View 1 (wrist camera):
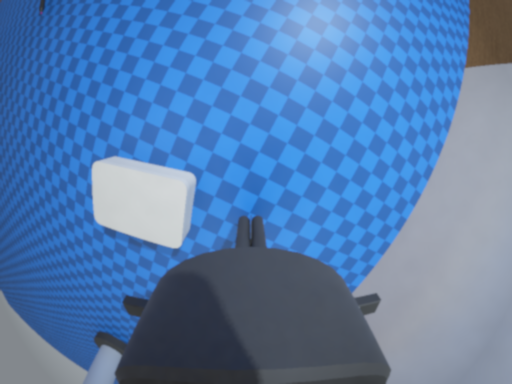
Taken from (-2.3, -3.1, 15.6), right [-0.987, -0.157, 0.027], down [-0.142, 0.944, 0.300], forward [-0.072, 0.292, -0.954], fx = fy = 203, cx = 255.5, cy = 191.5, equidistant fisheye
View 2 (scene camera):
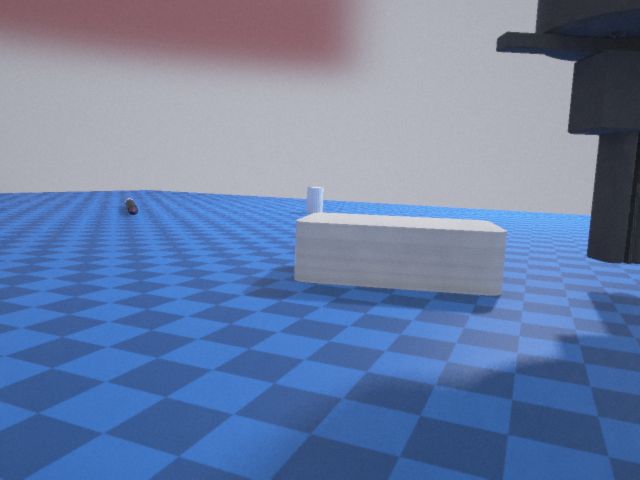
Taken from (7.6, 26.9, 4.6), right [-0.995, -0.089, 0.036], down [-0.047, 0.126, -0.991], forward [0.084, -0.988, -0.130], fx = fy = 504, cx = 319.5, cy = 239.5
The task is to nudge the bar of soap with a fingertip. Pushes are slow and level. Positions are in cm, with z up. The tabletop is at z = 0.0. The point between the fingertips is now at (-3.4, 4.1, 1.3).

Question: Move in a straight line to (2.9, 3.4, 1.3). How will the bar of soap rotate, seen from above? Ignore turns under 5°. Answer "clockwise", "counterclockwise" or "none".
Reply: none

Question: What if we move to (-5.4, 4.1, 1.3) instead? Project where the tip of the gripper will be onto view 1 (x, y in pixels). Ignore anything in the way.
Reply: (275, 228)

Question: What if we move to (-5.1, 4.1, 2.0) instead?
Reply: (272, 232)

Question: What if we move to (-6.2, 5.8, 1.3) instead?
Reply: (280, 247)

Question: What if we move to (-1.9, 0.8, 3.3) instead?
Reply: (234, 190)

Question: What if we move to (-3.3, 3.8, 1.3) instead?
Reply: (250, 222)
